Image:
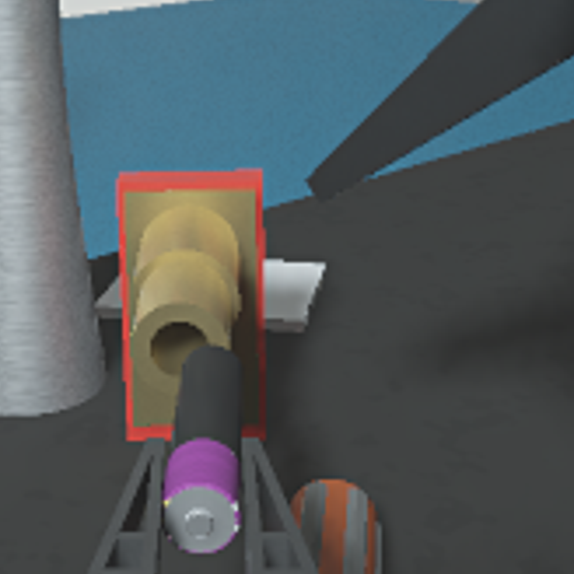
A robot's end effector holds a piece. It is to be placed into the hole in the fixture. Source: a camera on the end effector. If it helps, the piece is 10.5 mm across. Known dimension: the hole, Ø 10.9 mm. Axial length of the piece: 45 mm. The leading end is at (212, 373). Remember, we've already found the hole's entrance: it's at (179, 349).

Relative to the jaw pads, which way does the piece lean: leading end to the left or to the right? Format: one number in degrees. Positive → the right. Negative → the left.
3

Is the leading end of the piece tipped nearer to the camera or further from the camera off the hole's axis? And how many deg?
0 degrees

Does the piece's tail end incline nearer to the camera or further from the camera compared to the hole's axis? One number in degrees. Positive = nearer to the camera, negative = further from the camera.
0

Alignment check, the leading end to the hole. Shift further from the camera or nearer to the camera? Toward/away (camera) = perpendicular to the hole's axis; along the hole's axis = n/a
Further

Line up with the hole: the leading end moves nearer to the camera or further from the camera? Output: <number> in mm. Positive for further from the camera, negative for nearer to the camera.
3.8

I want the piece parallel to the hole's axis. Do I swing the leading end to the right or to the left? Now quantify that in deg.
1 degree left

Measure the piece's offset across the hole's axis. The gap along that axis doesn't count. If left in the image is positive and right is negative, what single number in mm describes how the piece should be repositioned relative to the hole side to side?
+6.0 mm

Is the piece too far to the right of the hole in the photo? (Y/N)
Y

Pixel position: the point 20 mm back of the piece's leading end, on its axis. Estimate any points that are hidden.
(207, 431)

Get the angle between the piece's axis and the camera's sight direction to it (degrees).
25

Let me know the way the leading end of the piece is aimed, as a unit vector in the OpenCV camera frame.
[0.05, -0.23, 0.97]

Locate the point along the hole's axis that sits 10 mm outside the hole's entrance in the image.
(177, 373)

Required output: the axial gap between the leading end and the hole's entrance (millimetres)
16.9

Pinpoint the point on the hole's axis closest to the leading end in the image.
(175, 391)

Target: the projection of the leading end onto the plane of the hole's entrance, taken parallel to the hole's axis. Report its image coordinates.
(213, 332)

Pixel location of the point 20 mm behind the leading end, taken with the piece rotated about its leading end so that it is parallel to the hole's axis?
(210, 431)
